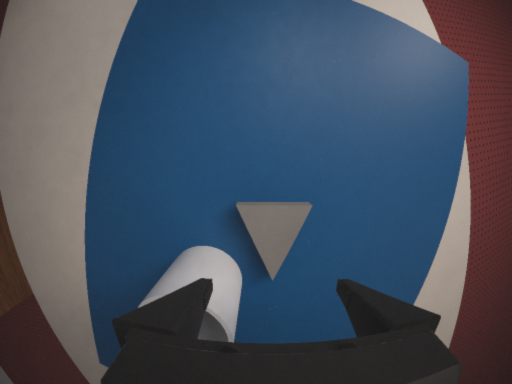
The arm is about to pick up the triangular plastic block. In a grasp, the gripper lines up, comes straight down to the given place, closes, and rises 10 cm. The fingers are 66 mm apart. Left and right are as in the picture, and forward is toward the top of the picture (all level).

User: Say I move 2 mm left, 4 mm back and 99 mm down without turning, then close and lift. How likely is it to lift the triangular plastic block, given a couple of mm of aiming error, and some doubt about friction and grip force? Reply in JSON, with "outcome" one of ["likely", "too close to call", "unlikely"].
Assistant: {"outcome": "unlikely"}

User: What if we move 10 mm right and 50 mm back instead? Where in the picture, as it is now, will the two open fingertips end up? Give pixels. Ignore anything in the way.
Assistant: (235, 350) and (340, 347)

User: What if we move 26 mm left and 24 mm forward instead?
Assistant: (161, 239) and (291, 244)

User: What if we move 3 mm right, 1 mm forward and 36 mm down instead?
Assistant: (226, 255) and (325, 256)

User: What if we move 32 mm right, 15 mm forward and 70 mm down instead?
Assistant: (269, 222) and (349, 222)

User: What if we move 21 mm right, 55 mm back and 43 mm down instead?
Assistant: (255, 317) and (337, 315)

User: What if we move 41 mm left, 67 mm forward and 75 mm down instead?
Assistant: (177, 156) and (260, 156)

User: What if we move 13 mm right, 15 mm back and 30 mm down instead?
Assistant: (241, 281) and (338, 280)

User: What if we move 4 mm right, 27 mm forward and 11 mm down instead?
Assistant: (220, 229) and (342, 231)
